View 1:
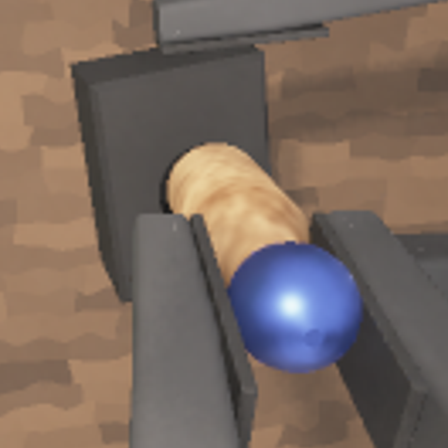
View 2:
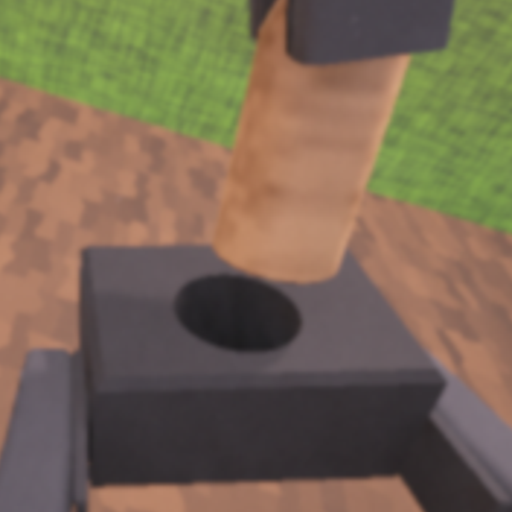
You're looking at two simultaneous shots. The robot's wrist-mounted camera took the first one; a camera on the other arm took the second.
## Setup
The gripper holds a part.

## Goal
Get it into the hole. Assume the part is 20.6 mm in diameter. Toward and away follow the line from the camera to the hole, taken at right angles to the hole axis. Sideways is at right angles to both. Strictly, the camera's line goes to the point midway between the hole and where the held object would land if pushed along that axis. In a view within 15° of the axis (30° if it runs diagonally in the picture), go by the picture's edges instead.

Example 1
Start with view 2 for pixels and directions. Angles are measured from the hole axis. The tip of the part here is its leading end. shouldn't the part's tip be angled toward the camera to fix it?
no

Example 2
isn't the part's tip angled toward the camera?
yes

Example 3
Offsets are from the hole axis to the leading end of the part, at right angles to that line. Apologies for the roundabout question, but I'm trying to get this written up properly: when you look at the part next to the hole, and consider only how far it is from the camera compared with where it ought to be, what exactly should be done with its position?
Move it closer to the camera

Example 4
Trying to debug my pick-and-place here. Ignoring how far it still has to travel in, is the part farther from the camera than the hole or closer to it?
Farther

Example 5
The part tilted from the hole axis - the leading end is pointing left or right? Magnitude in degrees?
Left, 1.4°

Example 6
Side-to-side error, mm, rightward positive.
3.8 mm

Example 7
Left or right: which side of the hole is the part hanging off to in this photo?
right

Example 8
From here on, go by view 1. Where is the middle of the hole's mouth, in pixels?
(204, 189)

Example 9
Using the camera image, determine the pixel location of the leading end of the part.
(213, 188)

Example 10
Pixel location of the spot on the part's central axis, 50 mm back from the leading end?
(279, 287)

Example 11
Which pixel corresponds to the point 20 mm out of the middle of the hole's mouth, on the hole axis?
(237, 223)

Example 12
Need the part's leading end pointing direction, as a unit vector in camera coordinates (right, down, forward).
[0.00, -0.27, 0.96]

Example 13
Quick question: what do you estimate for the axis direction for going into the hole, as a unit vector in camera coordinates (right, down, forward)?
[-0.16, -0.33, 0.93]

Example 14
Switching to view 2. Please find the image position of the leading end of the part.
(272, 256)

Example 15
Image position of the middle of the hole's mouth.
(236, 310)

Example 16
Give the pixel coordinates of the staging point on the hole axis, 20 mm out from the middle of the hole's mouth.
(259, 210)

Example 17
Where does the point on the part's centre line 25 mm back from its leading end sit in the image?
(315, 103)

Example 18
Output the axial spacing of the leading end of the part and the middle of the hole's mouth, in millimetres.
10.5 mm

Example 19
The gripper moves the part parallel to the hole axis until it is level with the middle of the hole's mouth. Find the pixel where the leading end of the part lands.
(260, 305)

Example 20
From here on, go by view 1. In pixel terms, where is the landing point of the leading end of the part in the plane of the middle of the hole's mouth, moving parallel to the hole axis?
(197, 172)
